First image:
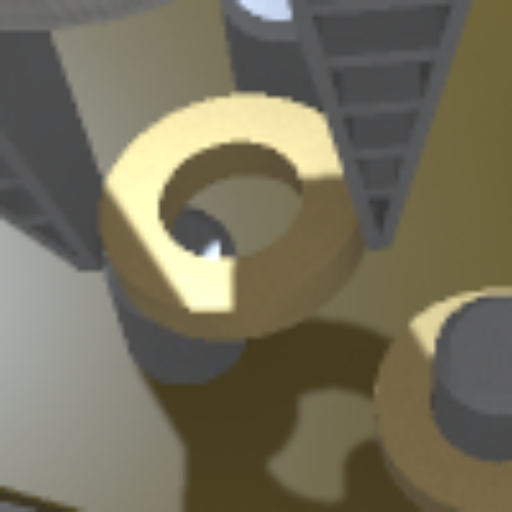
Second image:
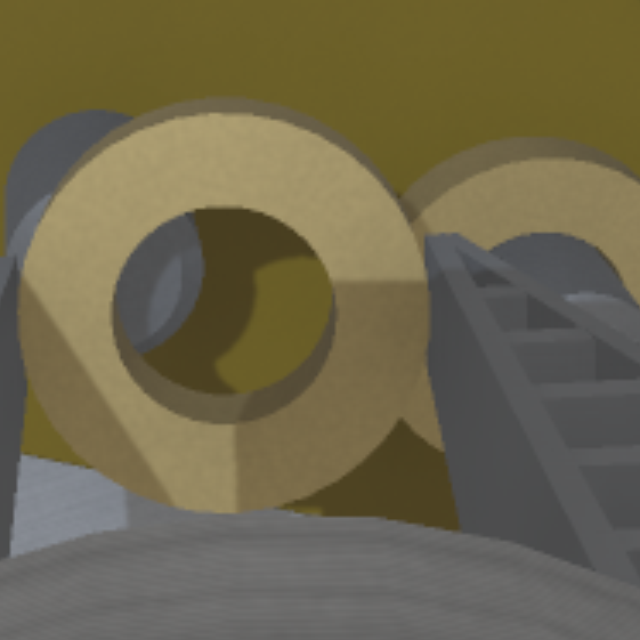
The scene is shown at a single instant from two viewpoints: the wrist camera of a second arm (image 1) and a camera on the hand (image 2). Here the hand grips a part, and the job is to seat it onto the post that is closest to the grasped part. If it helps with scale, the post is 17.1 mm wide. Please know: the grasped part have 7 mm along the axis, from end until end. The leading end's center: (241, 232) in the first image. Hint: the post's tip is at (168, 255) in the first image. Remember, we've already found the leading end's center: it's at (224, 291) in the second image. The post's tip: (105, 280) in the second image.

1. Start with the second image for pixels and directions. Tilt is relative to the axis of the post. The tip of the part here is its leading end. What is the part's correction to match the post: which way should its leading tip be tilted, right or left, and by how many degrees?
Left, 5 degrees
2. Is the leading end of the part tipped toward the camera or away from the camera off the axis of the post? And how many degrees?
away, 8°
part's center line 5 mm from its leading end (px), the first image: (233, 207)
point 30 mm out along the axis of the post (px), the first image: (135, 122)
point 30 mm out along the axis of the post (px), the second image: (126, 453)
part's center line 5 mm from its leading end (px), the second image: (224, 309)
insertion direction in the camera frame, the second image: [-0.11, -0.25, 0.96]
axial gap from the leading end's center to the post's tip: 4.7 mm
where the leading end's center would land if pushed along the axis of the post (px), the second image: (218, 268)
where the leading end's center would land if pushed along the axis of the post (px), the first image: (244, 251)
